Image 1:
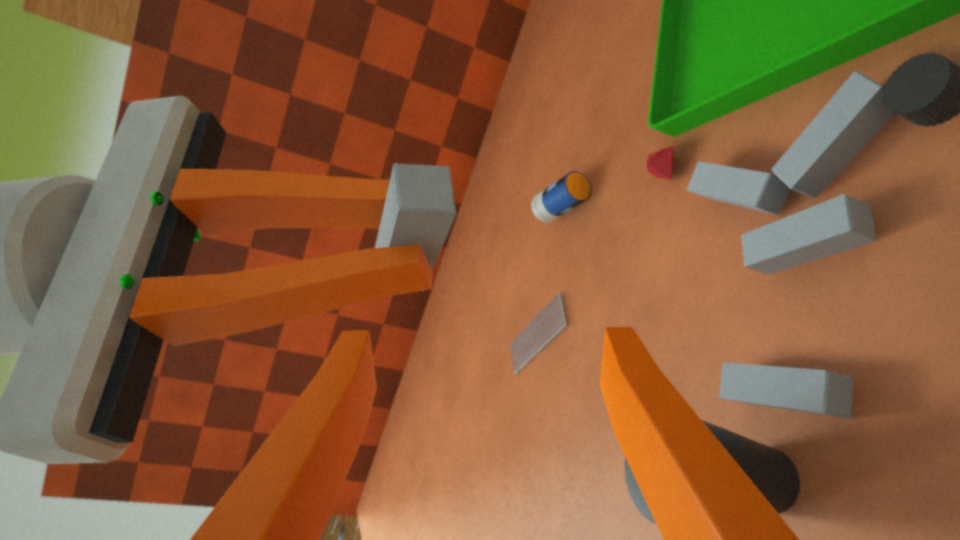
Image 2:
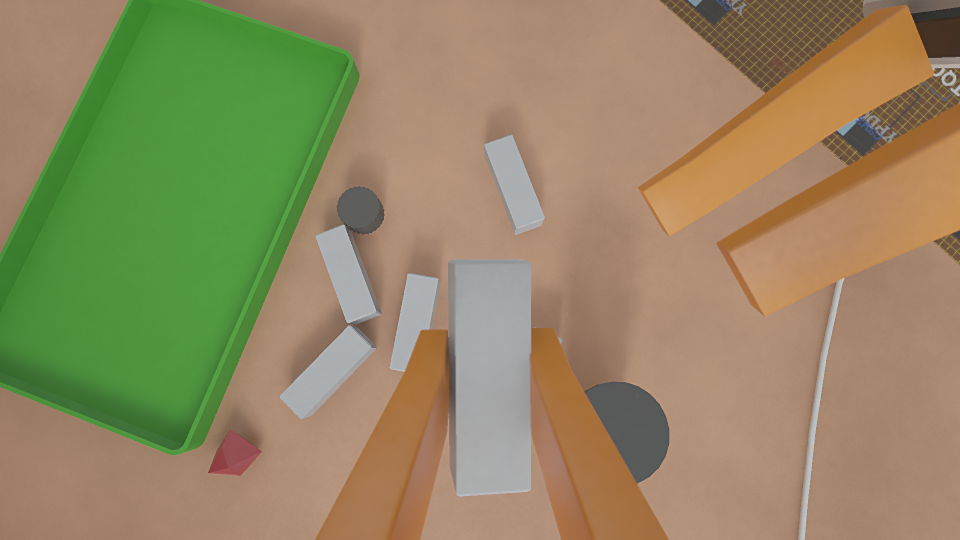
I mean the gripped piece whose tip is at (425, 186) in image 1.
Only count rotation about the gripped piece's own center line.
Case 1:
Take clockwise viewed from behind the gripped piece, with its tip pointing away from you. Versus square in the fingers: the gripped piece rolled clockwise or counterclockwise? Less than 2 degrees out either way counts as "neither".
Clockwise
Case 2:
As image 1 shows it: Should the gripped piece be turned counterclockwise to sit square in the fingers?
No
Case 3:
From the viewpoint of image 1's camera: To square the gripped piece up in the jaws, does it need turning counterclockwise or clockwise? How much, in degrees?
Clockwise, 9 degrees
